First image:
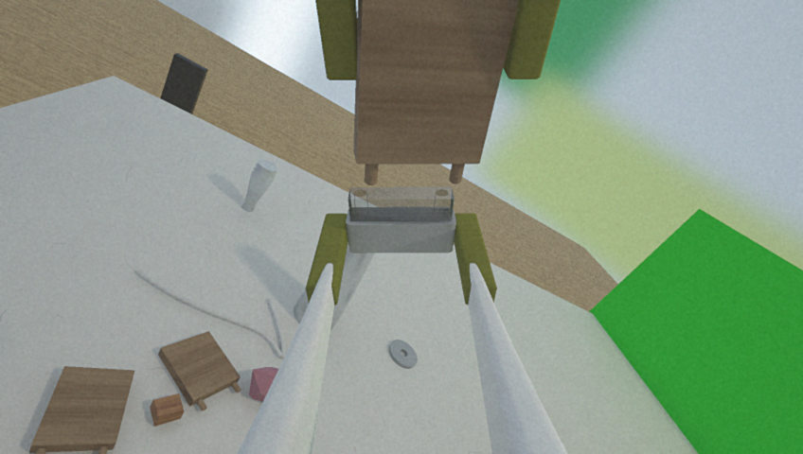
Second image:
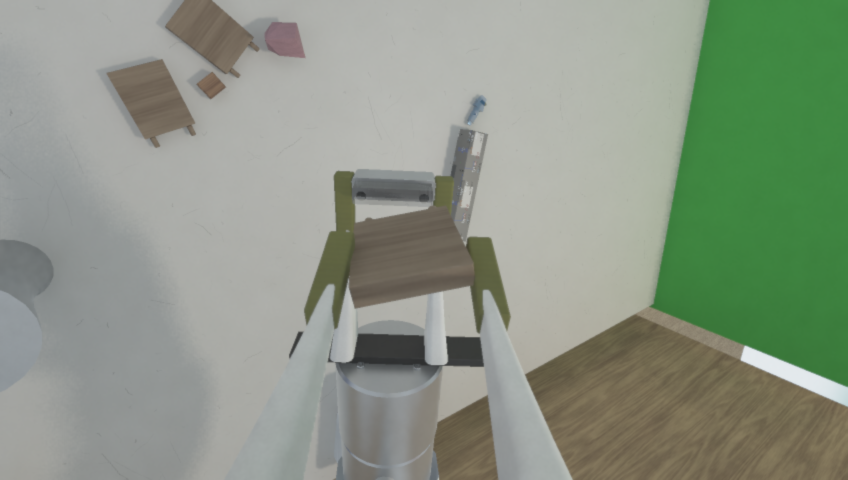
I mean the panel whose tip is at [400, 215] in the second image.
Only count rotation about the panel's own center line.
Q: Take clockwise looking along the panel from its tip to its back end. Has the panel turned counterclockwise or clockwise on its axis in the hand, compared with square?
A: Clockwise

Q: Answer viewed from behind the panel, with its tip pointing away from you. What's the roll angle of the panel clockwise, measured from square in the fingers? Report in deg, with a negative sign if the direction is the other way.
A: -12

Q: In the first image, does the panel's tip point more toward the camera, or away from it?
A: Away

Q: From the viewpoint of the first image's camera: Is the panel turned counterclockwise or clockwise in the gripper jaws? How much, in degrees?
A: 12° counterclockwise
